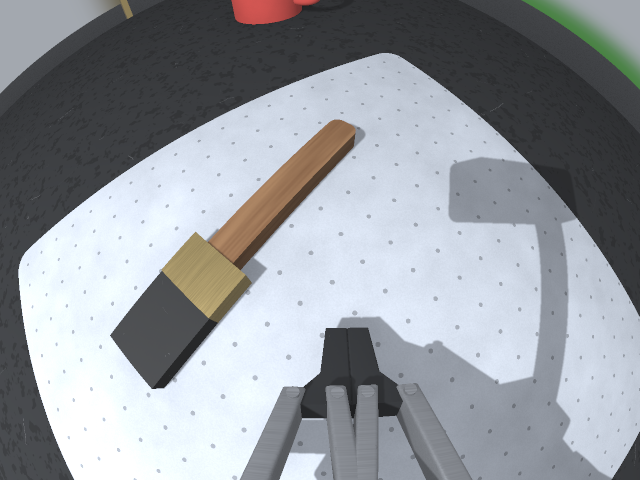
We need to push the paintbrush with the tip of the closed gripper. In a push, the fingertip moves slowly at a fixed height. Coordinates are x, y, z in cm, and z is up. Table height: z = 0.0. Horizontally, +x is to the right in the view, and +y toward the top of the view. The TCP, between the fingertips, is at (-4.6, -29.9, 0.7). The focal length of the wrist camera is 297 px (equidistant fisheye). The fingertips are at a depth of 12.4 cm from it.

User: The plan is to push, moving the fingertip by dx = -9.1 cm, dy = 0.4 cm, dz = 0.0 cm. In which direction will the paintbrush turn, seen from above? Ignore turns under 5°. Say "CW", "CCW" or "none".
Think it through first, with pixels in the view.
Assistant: The push goes from (346, 336) to (157, 319).
In the view, it goes mostly left.
The center of mass is at (228, 251).
The push's line passes below the center of mass.
Pushing left, below the center of mass, turns it clockwise.
Answer: CW
